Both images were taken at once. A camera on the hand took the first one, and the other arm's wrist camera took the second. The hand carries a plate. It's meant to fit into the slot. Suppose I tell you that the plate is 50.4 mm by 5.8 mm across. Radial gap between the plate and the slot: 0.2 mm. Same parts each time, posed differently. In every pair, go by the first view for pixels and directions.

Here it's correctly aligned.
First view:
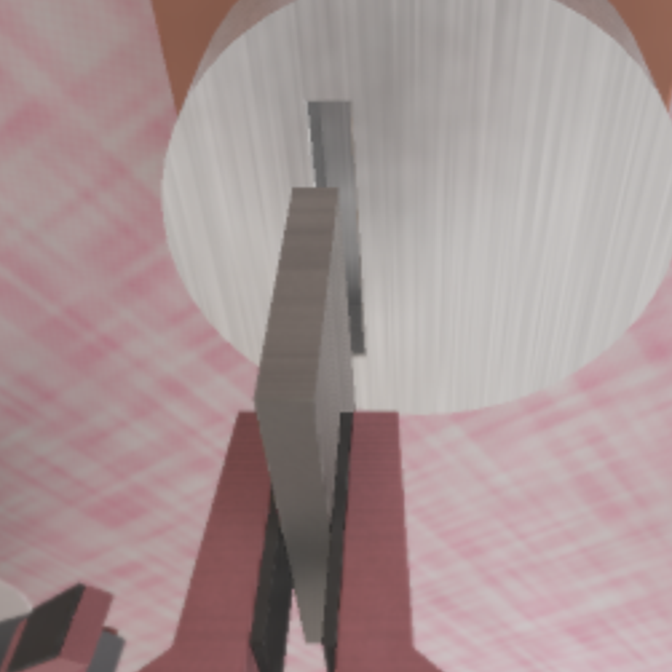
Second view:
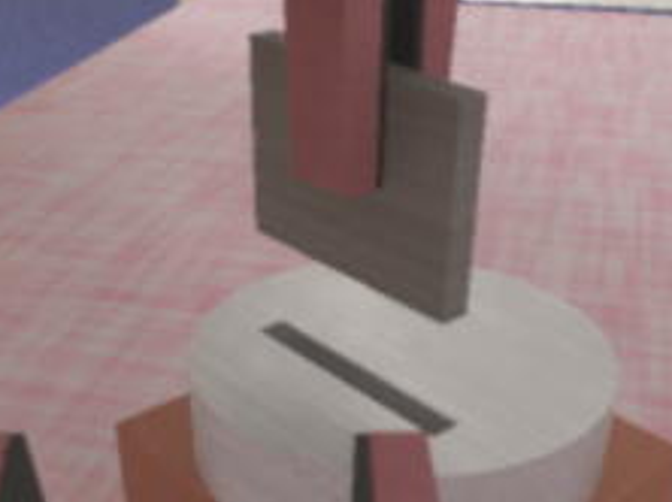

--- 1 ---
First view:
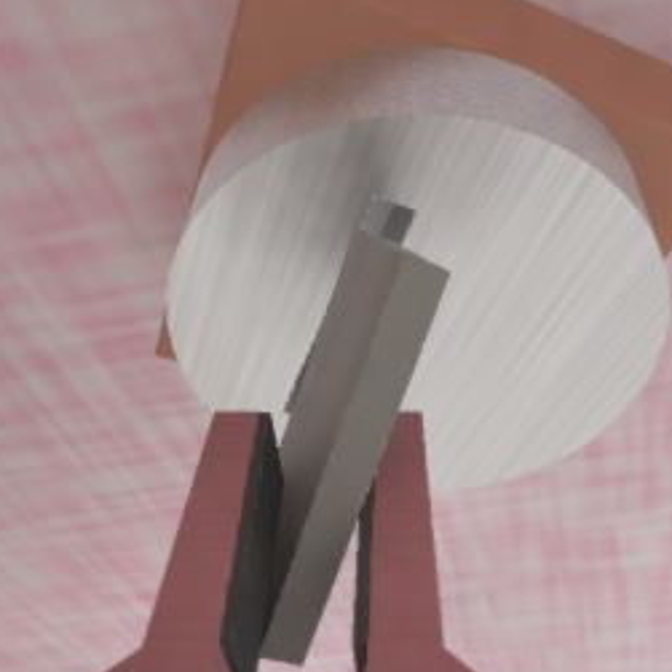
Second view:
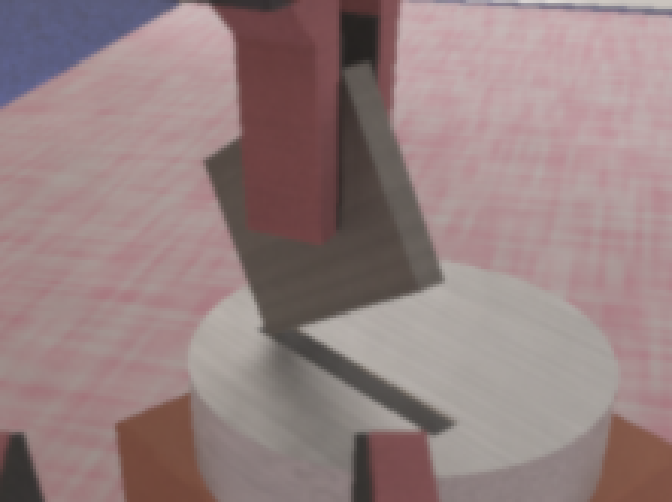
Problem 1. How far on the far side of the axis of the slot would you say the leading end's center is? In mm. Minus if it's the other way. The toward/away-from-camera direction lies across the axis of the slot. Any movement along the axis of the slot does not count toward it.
+1
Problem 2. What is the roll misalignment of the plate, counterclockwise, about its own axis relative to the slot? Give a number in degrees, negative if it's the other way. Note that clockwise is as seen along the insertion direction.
-2
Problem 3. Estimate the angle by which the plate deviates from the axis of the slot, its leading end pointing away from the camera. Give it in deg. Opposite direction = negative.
+32
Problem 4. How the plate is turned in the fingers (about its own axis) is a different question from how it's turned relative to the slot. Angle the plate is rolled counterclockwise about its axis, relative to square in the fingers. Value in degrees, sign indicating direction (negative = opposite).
-21
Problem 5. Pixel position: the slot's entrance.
[340, 324]
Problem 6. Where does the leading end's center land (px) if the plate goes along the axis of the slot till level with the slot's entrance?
[325, 326]

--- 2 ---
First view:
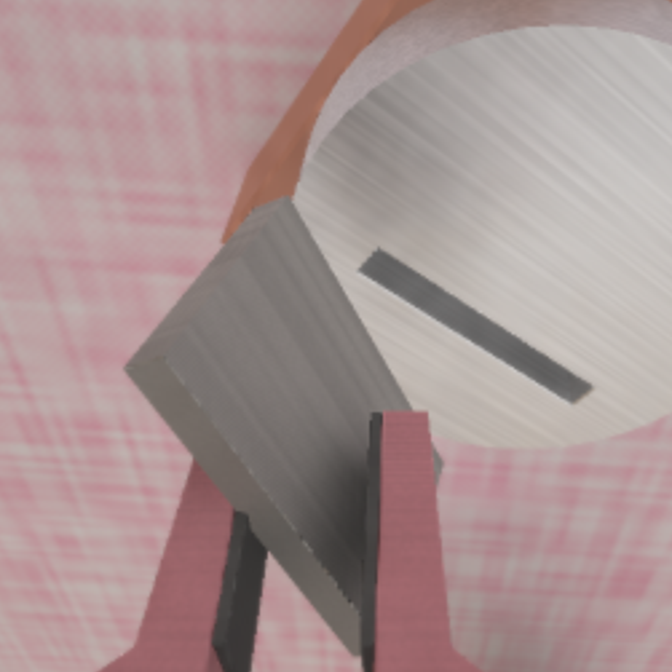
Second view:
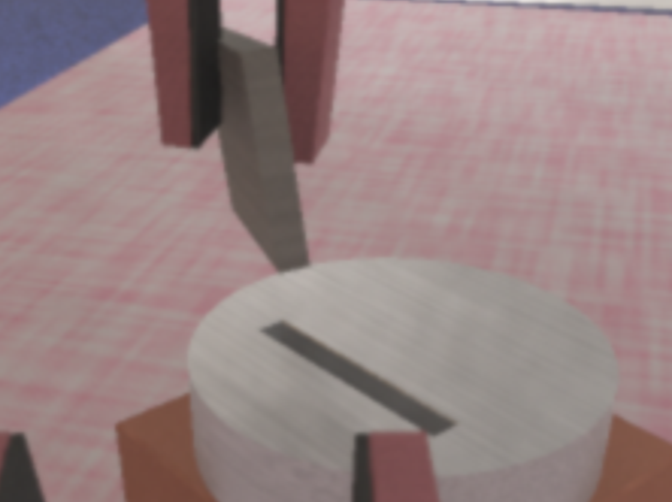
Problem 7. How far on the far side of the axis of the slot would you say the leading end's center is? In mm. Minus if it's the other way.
-14
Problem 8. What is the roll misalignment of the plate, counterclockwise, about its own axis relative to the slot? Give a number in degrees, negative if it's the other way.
-26
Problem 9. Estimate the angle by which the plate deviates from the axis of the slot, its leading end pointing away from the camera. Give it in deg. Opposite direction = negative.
+5
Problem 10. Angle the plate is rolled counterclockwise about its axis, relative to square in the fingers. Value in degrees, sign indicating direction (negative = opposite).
+26
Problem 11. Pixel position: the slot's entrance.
[482, 333]
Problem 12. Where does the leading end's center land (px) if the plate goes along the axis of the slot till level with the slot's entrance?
[370, 266]
